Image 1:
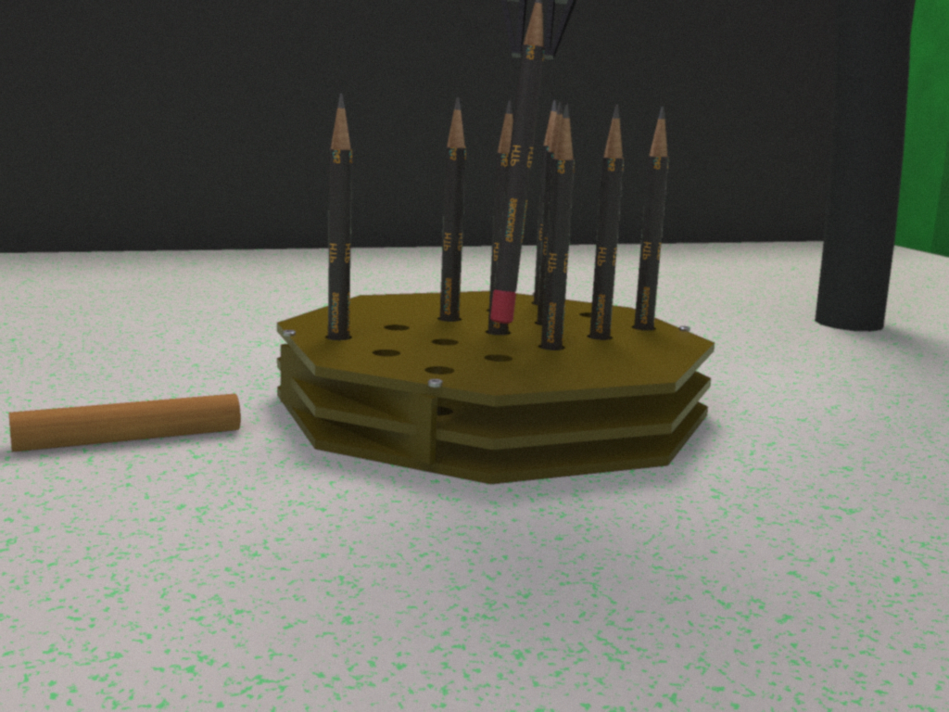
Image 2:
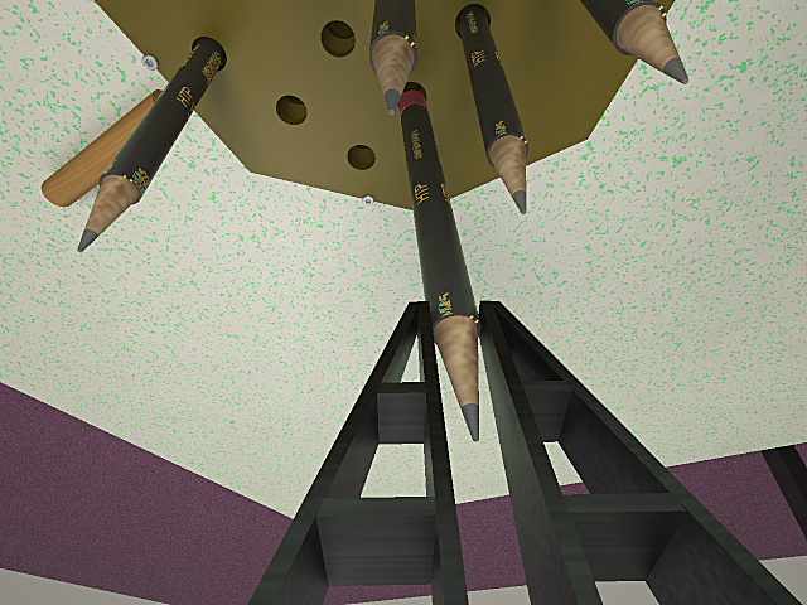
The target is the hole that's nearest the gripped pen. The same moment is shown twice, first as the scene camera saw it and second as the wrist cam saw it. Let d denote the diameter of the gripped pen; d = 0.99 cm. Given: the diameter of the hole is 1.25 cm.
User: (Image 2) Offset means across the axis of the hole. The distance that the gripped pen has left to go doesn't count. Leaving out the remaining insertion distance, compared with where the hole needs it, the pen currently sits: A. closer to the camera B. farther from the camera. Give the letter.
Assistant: A

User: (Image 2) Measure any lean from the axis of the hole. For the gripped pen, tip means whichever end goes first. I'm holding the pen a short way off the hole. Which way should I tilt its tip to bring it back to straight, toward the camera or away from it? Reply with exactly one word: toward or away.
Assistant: toward

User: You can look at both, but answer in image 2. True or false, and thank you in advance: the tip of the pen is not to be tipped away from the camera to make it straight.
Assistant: True

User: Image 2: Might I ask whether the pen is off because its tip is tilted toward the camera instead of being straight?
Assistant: No

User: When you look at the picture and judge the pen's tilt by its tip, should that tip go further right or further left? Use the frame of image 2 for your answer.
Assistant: The tip should go further right.
